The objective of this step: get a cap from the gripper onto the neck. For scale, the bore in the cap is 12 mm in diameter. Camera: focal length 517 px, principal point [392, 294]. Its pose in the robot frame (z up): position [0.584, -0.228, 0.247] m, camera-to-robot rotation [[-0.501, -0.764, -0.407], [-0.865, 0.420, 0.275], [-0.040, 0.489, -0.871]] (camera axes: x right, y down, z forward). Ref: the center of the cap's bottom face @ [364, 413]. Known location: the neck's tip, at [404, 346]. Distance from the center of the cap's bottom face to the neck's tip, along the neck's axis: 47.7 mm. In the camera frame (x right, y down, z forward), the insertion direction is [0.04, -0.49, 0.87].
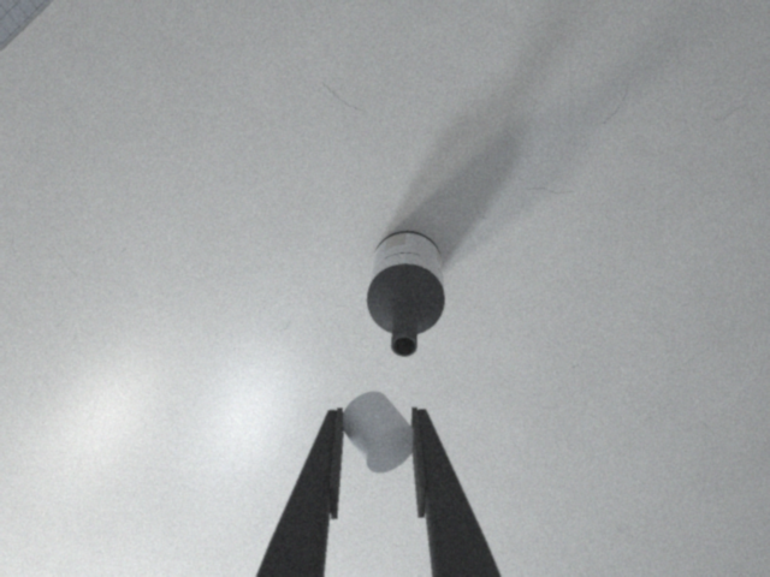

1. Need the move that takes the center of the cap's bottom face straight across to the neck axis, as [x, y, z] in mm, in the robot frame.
[-12.5, -5.9, 0.0]
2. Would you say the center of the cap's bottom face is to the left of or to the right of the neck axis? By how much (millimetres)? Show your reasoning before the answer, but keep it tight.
Leading end at [364, 413], neck at [404, 346]
Gap along the axis ≈ 47.7 mm
Pushed straight on, it lands at [375, 329]
Its miss has a component of 30.0 px to the left
Scale that way ≈ 2.53 px/mm
Offset = 30.0 / 2.53 = 11.9 mm
Answer: 11.9 mm left
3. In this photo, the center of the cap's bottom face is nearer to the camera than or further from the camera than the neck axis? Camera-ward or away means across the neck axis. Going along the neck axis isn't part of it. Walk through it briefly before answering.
Leading end at [364, 413], neck at [404, 346]
Gap along the axis ≈ 47.7 mm
Pushed straight on, it lands at [375, 329]
Its miss has a component of 14.8 px nearer to the camera
Scale that way ≈ 2.1 px/mm
Offset = 14.8 / 2.1 = 7.0 mm
Answer: Nearer
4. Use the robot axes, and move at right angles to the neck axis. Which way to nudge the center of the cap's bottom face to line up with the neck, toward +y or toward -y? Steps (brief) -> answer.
Move to the right ≈ 11.9 mm, along [-0.56, -0.83, 0.00]
Move further from the camera ≈ 7.1 mm, along [-0.83, 0.56, 0.00]
y: 11.9 × -0.83 + 7.1 × 0.56 = -5.9 mm
Answer: -y
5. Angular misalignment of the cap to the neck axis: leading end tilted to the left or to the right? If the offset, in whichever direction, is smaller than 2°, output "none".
Left
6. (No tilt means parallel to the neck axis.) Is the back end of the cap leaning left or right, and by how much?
Right, 32°
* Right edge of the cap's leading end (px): [388, 405]
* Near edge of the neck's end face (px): [405, 335]
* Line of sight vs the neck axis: 35°
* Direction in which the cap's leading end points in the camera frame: [-0.50, -0.44, 0.75]
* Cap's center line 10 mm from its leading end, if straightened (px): [361, 436]
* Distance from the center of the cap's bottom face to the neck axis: 13.8 mm
